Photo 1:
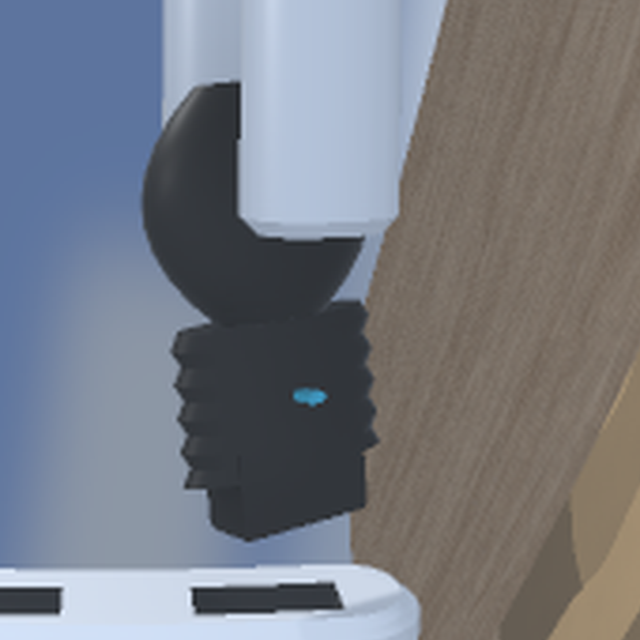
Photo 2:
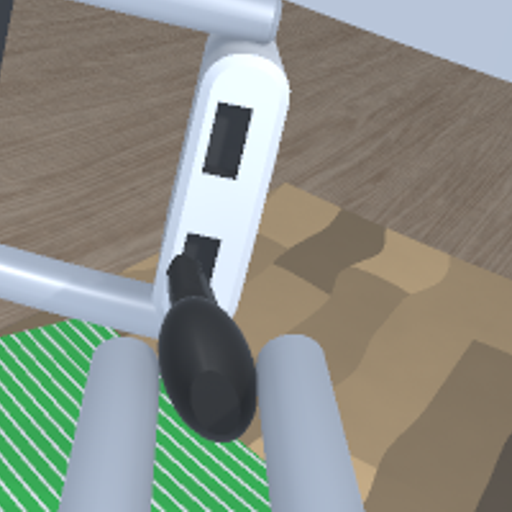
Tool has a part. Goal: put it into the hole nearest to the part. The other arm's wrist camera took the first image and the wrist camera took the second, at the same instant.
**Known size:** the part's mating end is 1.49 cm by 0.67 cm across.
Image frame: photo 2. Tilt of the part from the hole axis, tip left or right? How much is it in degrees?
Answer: 6° left

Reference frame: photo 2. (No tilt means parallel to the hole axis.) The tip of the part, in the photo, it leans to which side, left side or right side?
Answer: left

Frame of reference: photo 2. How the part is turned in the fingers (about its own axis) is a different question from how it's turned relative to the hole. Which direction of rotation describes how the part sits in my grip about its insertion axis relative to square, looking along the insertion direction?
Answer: Counterclockwise

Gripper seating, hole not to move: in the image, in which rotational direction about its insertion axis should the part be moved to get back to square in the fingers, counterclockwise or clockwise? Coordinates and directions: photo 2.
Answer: Clockwise

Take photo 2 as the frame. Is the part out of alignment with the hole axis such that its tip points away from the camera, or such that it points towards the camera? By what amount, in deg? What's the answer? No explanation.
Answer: 5° away

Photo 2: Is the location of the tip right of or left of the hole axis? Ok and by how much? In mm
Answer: 0.3 mm left

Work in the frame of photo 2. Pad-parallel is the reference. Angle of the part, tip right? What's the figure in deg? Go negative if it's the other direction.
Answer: -5

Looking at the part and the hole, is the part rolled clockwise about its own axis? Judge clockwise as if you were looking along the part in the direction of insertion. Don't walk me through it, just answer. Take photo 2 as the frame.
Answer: No

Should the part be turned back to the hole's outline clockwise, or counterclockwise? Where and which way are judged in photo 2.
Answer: clockwise

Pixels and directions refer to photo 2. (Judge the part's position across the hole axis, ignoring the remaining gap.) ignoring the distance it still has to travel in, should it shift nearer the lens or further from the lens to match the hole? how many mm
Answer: nearer the lens, 2.2 mm

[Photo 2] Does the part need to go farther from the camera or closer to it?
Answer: Closer to the camera, by 2.2 mm.
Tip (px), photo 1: [290, 519]
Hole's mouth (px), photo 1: [266, 598]
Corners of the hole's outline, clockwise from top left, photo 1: [190, 587], [334, 581], [345, 609], [194, 615]
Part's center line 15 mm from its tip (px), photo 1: [278, 380]
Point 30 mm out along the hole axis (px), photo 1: [272, 326]
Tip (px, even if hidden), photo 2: [192, 296]
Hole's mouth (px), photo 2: [196, 268]
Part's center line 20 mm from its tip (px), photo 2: [201, 337]
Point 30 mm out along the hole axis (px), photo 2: [191, 336]
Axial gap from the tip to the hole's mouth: 9.1 mm
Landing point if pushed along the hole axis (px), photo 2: [194, 277]
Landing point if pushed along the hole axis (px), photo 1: [287, 597]

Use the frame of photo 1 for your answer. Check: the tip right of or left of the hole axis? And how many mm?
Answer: 2.2 mm right

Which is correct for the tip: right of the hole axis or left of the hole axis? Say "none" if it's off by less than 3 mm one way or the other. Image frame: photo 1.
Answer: none
